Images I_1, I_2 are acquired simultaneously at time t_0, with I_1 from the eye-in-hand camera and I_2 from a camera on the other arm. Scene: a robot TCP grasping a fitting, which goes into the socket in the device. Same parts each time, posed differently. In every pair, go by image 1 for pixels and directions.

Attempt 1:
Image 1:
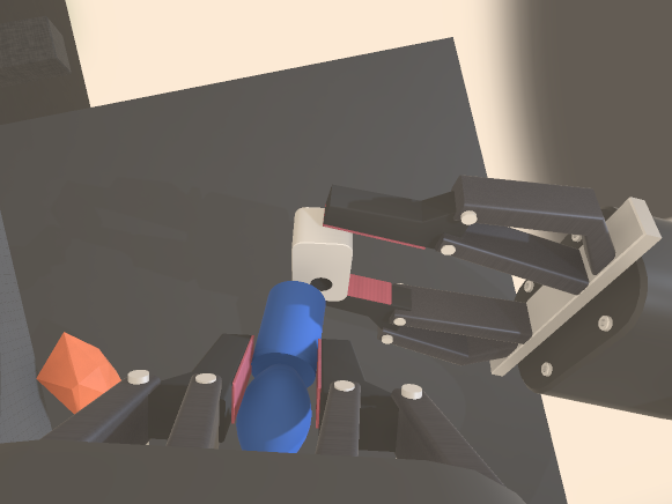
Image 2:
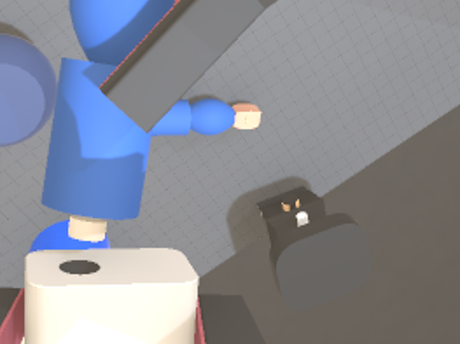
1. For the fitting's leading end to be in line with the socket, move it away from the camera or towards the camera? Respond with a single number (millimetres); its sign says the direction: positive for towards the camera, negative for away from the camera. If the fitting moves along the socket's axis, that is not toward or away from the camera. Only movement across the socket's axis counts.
-1.7
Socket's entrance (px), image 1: (321, 284)
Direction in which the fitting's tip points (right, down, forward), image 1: [0.13, -0.66, 0.74]

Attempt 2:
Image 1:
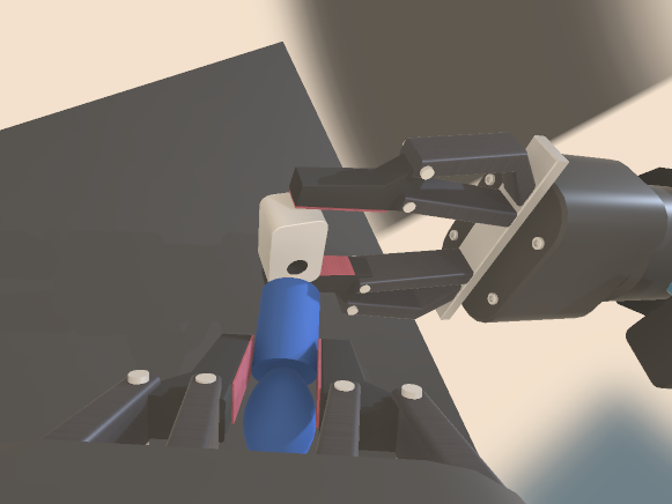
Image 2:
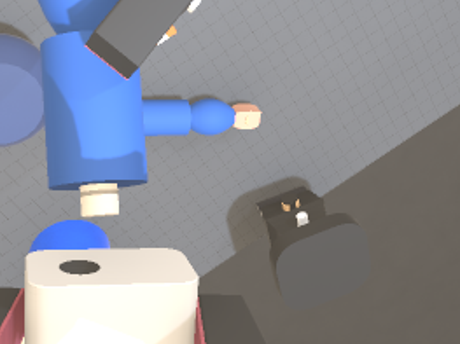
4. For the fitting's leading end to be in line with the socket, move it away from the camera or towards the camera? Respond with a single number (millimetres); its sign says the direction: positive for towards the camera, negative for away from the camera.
-5.5
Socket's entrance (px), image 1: (297, 267)
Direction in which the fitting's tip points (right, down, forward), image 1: [0.04, -0.76, 0.65]
